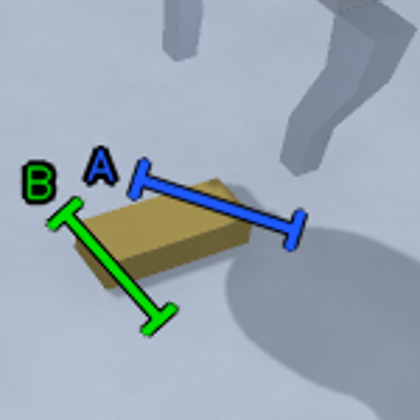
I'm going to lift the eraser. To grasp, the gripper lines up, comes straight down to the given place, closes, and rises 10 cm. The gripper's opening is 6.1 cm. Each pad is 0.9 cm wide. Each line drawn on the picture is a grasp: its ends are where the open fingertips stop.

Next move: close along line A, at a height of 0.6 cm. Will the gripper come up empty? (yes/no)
yes
